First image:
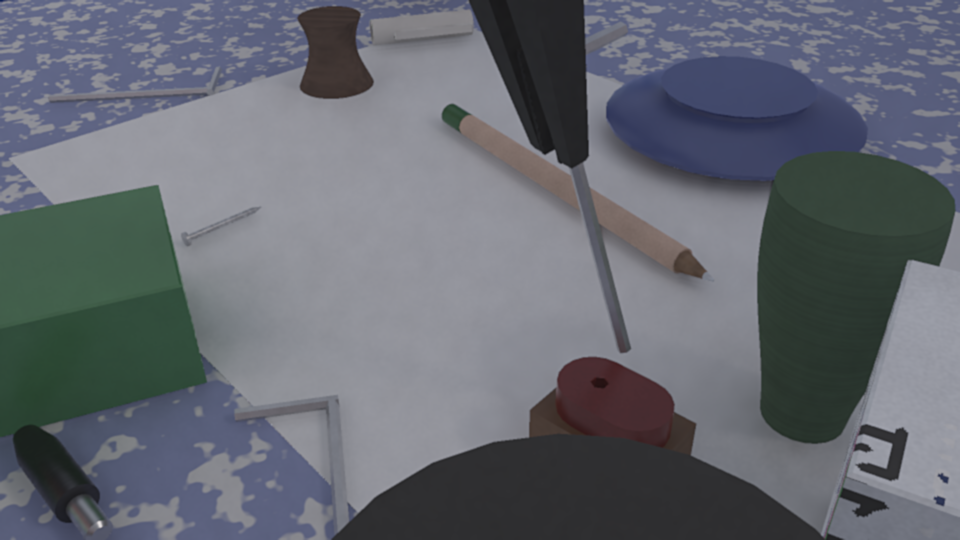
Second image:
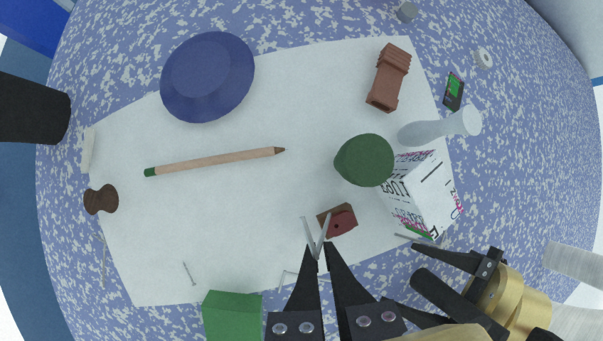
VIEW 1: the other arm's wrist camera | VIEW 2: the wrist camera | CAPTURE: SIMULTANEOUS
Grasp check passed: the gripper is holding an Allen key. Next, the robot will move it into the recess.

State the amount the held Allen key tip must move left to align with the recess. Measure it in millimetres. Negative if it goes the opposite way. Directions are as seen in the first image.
4.6
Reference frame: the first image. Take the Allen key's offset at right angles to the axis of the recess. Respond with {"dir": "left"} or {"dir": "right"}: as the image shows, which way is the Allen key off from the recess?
{"dir": "right"}
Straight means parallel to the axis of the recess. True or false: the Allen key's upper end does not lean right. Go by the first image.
true
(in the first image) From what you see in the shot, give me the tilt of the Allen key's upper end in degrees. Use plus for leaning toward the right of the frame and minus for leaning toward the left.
-17.8°
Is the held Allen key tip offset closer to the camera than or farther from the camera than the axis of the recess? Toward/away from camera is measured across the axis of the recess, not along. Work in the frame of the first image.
Farther
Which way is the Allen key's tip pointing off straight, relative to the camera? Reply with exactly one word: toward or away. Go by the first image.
toward
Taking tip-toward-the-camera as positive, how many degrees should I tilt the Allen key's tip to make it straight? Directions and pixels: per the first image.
-9.5 degrees
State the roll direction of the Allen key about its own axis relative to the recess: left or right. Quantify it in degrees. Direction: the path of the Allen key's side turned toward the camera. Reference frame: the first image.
Left, 4.5°
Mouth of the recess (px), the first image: [599, 382]
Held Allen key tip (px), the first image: [624, 350]
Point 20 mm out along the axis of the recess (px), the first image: [606, 307]
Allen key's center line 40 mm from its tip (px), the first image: [580, 182]
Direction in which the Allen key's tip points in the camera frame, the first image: [0.28, 0.89, 0.36]
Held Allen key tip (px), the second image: [329, 214]
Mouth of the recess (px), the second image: [336, 226]
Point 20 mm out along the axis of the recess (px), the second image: [343, 233]
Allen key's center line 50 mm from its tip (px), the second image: [320, 243]
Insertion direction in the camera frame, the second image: [-0.08, -0.01, 1.00]
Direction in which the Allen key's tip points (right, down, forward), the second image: [0.23, -0.16, 0.96]
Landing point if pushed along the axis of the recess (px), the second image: [329, 213]
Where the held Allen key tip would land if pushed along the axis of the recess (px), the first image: [624, 352]
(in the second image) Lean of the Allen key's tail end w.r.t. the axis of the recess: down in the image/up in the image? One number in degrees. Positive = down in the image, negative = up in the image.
8.7
